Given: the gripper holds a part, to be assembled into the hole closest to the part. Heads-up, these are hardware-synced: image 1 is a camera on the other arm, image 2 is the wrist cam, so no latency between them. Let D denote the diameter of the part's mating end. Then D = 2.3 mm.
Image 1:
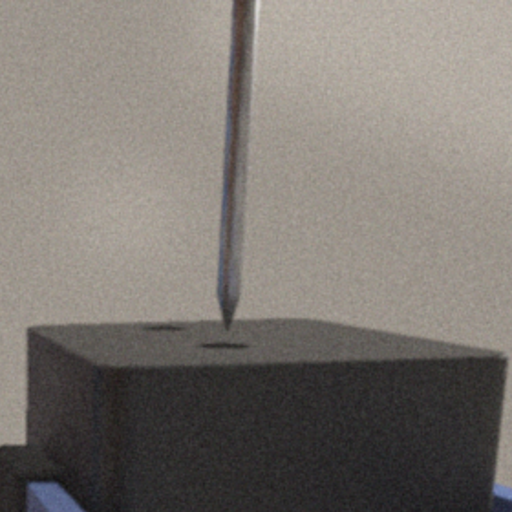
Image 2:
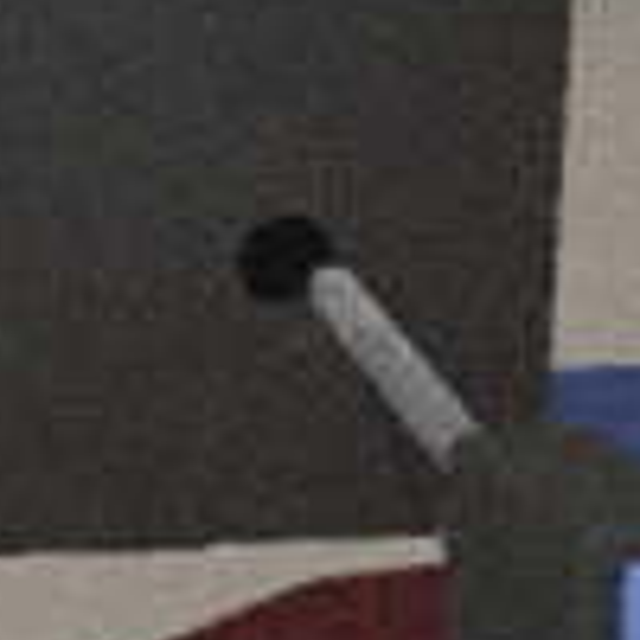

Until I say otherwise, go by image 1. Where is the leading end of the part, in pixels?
(227, 330)
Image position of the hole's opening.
(222, 345)
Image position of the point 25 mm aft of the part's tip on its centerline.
(242, 60)
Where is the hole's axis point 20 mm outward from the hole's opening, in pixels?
(233, 136)
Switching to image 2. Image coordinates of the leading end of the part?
(317, 271)
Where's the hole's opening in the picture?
(286, 261)
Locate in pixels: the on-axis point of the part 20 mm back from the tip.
(413, 389)
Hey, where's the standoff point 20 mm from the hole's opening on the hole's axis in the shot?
(377, 380)
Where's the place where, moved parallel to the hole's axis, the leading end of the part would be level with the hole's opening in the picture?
(311, 263)
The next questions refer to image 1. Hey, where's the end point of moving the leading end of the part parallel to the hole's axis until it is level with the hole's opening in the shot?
(226, 347)
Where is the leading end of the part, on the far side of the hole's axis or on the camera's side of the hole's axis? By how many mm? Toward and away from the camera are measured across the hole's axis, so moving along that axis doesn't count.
camera's side, 1.2 mm
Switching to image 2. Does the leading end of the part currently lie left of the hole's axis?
no
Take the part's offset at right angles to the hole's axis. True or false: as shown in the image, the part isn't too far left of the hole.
True
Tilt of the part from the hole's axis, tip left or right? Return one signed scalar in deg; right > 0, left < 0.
0
